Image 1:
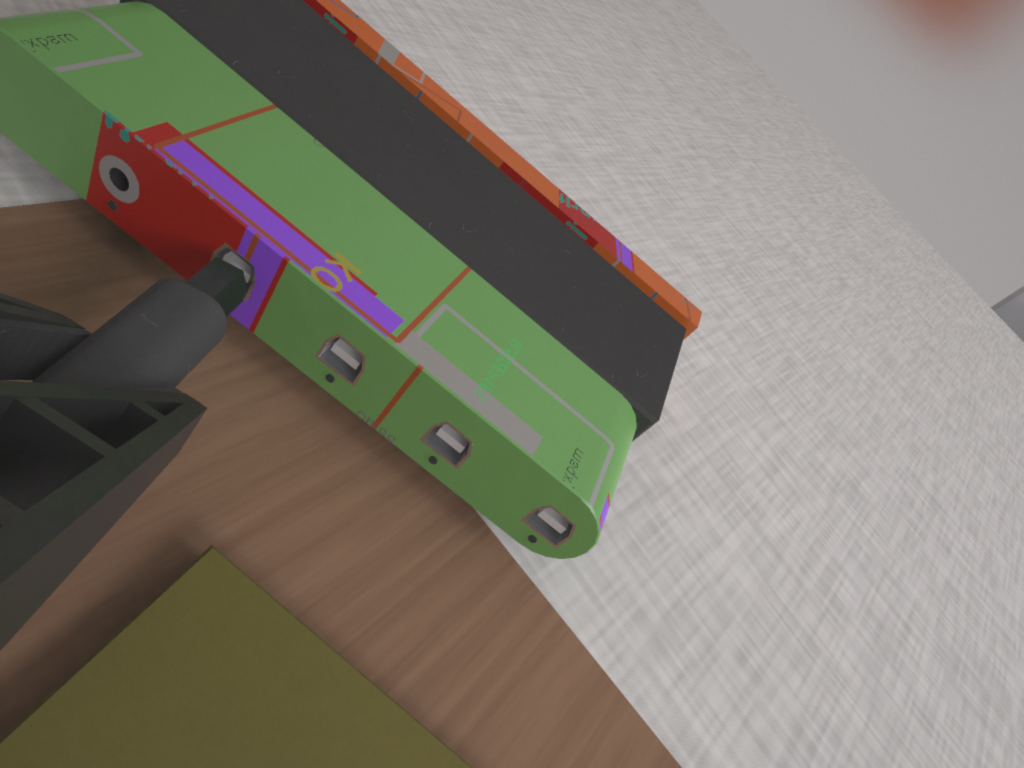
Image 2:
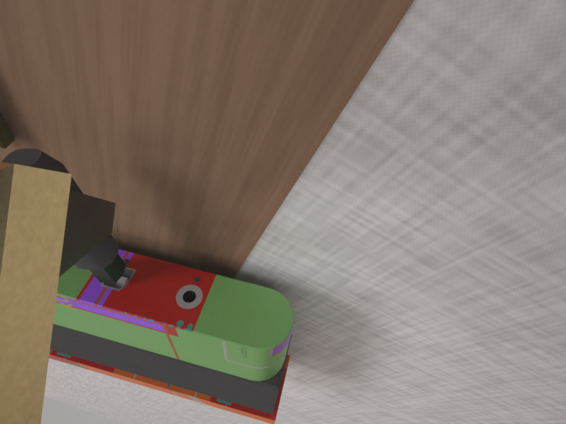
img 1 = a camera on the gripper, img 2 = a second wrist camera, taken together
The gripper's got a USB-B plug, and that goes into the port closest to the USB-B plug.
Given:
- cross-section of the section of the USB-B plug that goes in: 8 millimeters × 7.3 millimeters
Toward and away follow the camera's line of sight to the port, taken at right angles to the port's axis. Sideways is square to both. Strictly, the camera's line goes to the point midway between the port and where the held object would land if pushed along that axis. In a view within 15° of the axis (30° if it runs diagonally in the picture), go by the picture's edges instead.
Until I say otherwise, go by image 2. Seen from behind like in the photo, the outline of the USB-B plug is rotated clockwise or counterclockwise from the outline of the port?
counterclockwise

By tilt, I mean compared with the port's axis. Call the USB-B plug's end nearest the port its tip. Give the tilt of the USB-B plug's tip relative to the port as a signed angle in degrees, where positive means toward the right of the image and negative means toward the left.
+5°

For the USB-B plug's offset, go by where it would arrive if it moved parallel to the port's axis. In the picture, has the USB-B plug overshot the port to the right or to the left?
It has overshot to the left.

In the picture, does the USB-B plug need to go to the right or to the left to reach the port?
It needs to go to the right.

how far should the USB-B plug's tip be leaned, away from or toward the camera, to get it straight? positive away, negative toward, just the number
+6°

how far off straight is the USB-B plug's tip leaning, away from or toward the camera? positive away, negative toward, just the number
-6°
